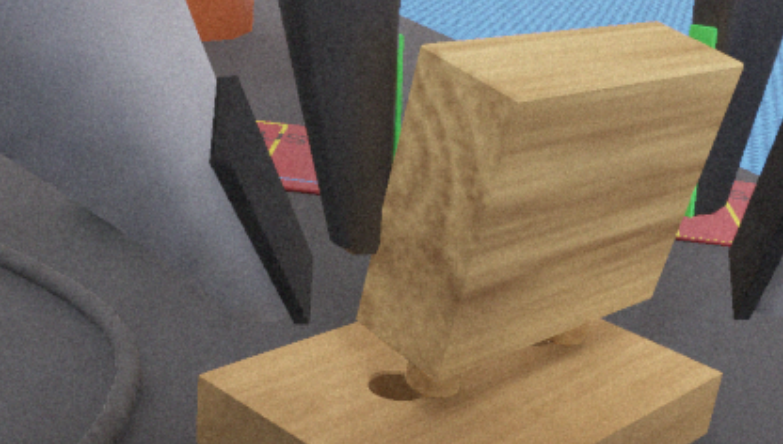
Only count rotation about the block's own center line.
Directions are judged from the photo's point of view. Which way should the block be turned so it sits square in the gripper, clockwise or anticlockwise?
clockwise
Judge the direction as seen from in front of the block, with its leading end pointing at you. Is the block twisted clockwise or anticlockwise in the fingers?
clockwise
